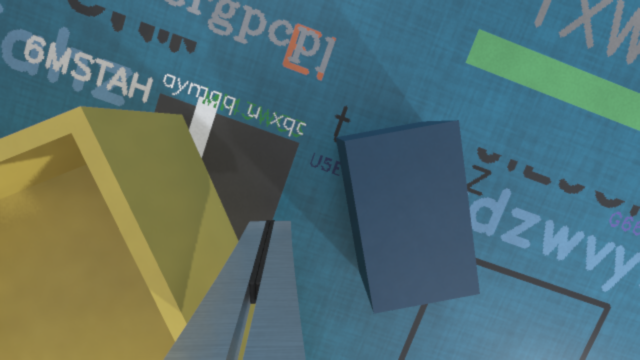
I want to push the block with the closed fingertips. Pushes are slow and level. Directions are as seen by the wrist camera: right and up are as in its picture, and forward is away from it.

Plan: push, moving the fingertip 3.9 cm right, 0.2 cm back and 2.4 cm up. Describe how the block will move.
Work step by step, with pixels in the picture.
The push goes from (270, 227) to (387, 155).
In the picture, it goes mostly right.
The center of mass is at (400, 207).
The push's line passes above the center of mass.
Pushing right, above the center of mass, turns it clockwise.
Answer: It slides, and turns clockwise by about 35° (seen from above).
